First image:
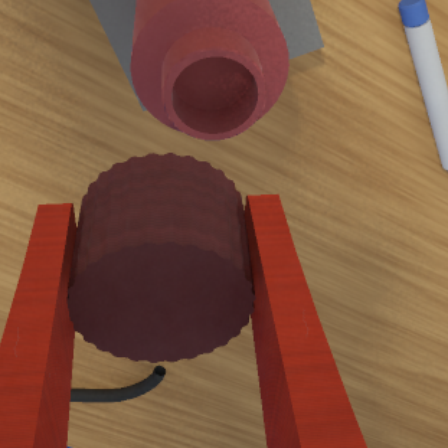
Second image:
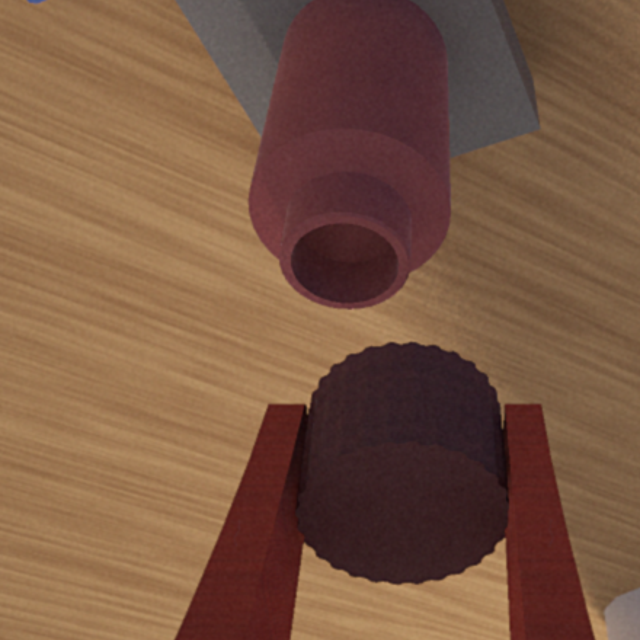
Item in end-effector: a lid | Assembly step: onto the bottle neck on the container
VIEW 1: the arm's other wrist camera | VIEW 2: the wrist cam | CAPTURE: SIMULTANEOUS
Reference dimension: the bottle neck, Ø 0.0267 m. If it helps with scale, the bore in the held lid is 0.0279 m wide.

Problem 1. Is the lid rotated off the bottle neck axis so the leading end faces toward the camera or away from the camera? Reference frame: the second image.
away

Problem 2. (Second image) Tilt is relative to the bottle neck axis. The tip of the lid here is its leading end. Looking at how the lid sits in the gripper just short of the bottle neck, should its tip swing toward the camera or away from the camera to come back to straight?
Its tip should swing 7° toward the camera.

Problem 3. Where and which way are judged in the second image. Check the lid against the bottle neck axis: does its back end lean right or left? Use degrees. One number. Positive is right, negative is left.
0

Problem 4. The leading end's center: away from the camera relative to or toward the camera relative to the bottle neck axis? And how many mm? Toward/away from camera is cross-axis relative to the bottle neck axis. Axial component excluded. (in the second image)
toward, 5.4 mm

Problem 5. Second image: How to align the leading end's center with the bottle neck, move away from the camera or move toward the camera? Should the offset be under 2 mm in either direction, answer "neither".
away

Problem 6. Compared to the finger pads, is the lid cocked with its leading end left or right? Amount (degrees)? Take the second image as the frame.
left, 2 degrees
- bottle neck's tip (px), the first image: [215, 96]
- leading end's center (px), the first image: [163, 215]
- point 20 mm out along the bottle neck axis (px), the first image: [221, 137]
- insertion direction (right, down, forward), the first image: [-0.09, -0.47, 0.88]
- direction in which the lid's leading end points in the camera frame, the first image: [-0.07, -0.58, 0.81]
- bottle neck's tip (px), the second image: [344, 264]
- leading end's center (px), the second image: [405, 415]
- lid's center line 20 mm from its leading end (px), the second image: [404, 509]
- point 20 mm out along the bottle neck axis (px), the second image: [337, 336]
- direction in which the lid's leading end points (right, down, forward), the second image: [-0.03, -0.58, 0.82]
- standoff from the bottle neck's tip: 42.0 mm
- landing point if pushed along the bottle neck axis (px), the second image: [409, 249]
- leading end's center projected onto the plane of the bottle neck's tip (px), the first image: [162, 111]

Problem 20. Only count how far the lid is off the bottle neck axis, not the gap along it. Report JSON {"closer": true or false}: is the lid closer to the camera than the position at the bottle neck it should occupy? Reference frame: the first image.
{"closer": false}

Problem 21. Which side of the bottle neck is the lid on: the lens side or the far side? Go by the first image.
the far side
